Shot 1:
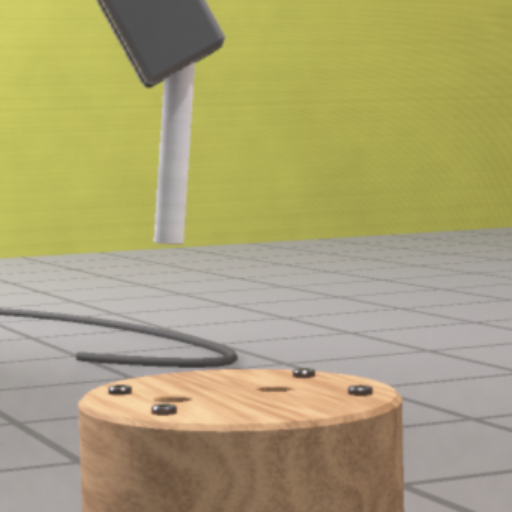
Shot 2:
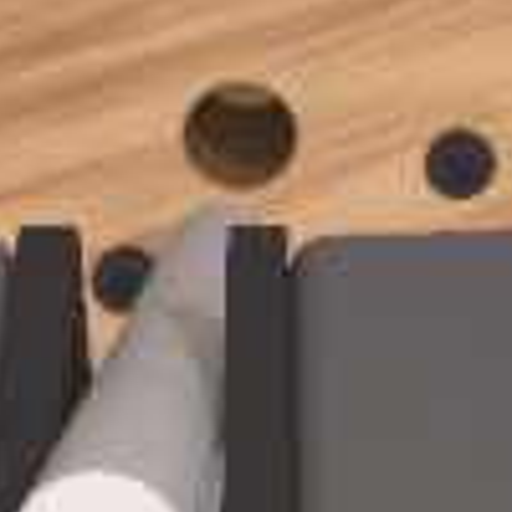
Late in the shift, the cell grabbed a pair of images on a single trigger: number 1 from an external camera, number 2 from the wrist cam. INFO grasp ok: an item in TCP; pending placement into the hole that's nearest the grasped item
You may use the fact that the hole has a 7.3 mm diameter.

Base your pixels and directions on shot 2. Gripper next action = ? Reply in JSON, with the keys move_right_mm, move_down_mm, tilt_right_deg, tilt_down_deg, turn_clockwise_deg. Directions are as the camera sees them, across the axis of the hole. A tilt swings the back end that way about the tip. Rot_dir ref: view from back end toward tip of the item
{"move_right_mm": 0.4, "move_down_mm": 0.0, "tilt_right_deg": 2, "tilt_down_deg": 5, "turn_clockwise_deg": 0}
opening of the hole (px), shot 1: (173, 398)
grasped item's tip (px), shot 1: (168, 243)
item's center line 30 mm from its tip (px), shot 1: (178, 81)
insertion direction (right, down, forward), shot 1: [0.03, 1.00, 0.08]
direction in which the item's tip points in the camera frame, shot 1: [-0.06, 1.00, 0.04]
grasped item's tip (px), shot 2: (221, 249)
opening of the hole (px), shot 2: (240, 136)
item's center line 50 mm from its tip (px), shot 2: (125, 488)
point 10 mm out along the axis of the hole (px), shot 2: (237, 170)
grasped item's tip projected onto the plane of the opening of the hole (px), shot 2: (233, 136)
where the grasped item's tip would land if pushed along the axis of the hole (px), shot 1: (173, 398)
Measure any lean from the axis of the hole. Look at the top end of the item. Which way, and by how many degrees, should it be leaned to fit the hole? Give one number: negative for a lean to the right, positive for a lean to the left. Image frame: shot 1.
+5°
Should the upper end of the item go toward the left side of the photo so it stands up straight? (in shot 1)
Yes
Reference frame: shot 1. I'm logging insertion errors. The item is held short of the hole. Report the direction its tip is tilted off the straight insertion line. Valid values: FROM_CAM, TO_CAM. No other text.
TO_CAM
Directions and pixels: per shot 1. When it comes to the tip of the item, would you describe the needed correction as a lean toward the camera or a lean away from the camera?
Away
